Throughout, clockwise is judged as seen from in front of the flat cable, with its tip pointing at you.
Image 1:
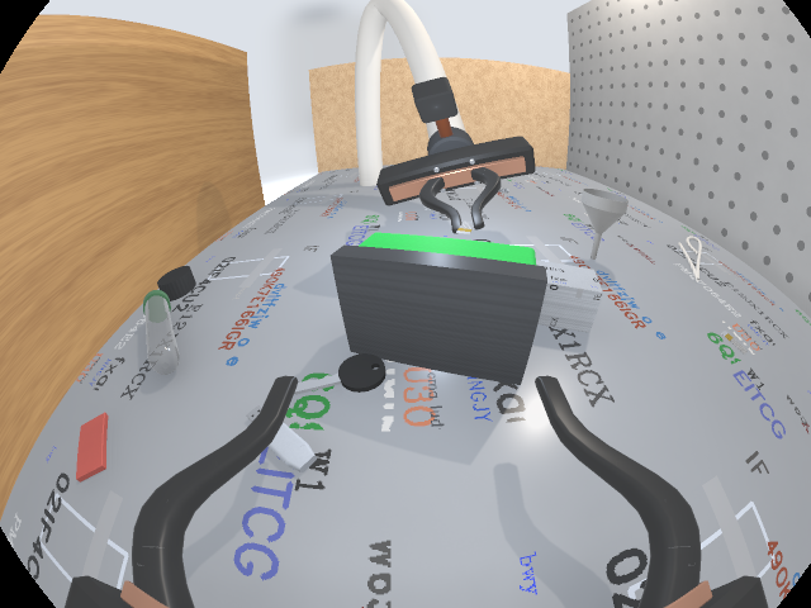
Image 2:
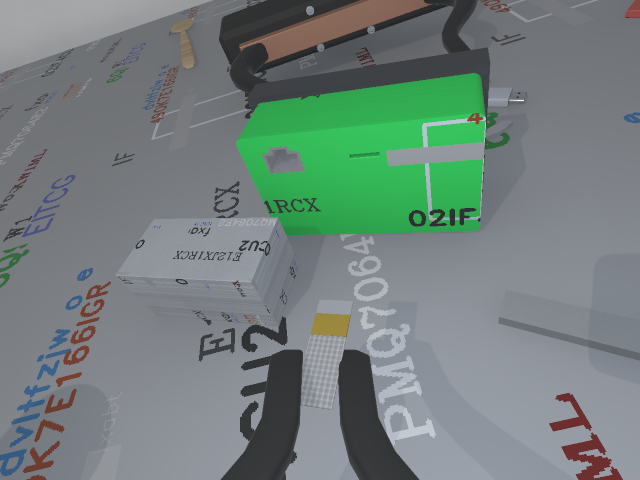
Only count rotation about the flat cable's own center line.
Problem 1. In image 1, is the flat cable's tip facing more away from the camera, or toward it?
toward
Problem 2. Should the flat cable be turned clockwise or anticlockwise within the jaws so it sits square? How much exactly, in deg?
anticlockwise, 16 deg
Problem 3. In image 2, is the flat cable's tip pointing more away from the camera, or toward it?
away
